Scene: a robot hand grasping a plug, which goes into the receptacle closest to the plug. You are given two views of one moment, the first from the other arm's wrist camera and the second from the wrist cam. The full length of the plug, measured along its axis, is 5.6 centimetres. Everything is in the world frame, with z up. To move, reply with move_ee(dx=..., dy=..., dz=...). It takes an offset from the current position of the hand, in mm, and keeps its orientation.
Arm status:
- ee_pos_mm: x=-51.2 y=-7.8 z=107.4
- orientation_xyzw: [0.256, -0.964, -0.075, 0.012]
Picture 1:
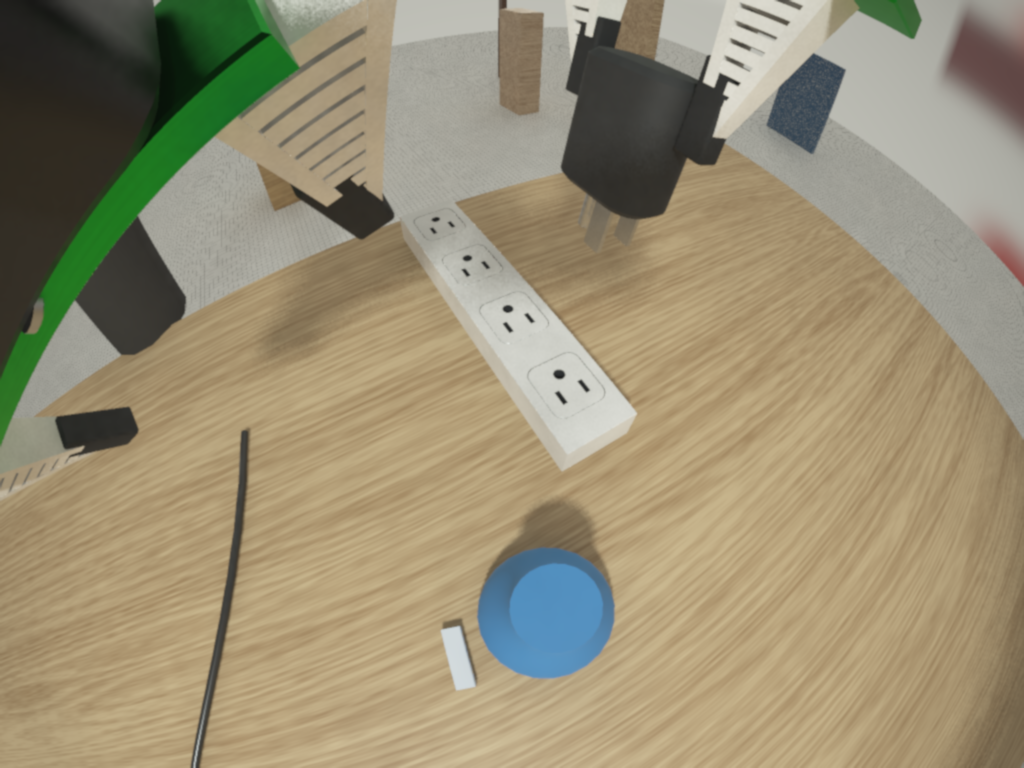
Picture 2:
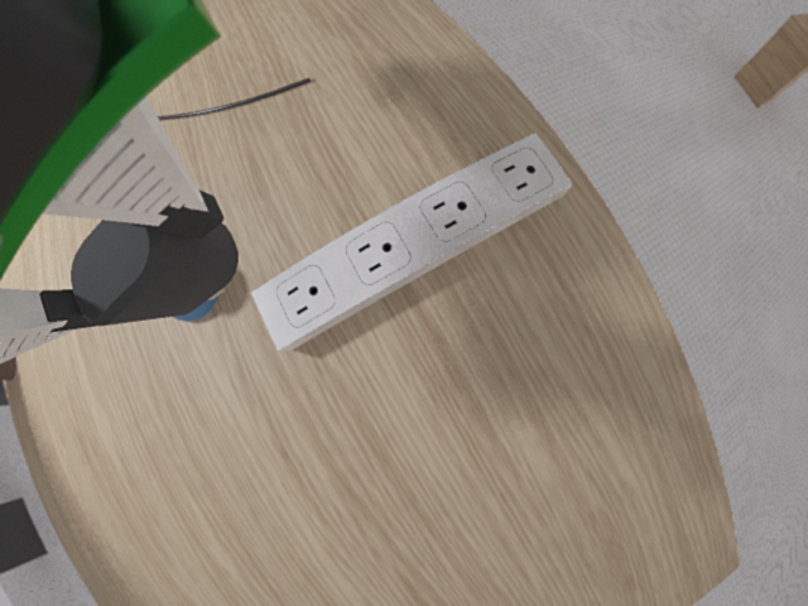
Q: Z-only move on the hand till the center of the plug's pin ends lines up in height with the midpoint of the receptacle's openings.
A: move_ee(dx=0.0, dy=0.0, dz=-83.8)
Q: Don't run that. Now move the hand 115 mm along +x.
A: move_ee(dx=115.0, dy=0.0, dz=0.0)
